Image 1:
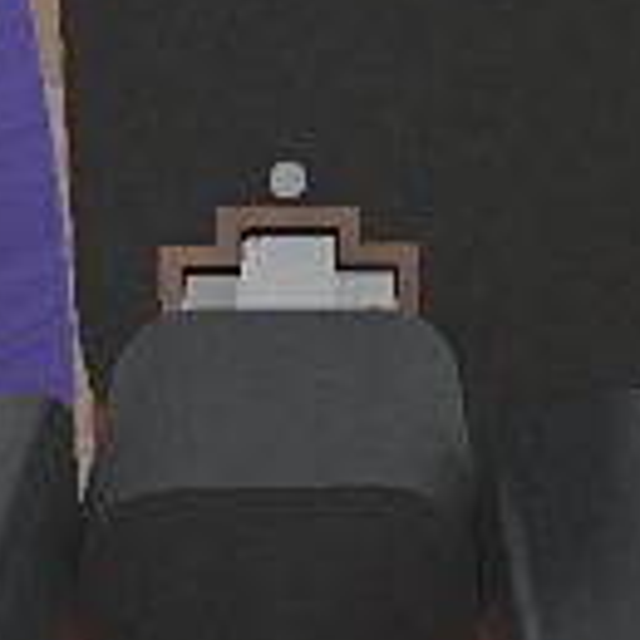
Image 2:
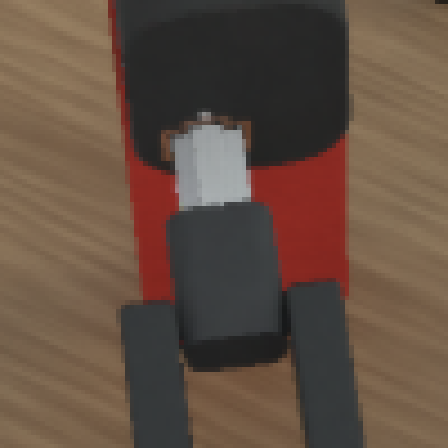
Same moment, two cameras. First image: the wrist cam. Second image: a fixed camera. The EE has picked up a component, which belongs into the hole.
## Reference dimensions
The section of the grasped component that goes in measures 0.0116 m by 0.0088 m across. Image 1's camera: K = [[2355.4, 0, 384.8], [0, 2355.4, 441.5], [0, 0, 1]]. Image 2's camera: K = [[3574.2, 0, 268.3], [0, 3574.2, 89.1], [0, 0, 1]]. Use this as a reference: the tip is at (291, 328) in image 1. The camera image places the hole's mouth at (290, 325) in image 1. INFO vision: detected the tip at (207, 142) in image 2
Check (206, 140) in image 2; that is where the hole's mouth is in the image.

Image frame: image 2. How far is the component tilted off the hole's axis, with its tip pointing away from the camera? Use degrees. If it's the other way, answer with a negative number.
0
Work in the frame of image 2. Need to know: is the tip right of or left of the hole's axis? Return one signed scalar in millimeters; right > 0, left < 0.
0.1
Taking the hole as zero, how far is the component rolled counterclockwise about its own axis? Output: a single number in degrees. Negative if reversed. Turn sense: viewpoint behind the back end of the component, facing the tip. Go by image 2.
0
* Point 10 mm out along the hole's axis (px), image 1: (287, 382)
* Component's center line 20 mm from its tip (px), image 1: (286, 452)
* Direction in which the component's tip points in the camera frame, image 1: [-0.02, -0.35, 0.94]
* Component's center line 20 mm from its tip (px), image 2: (221, 247)
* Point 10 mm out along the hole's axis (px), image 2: (213, 193)
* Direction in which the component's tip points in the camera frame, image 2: [-0.13, -0.85, 0.51]
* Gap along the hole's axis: 0.2 mm
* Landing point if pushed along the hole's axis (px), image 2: (207, 141)
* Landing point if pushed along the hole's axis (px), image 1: (291, 328)
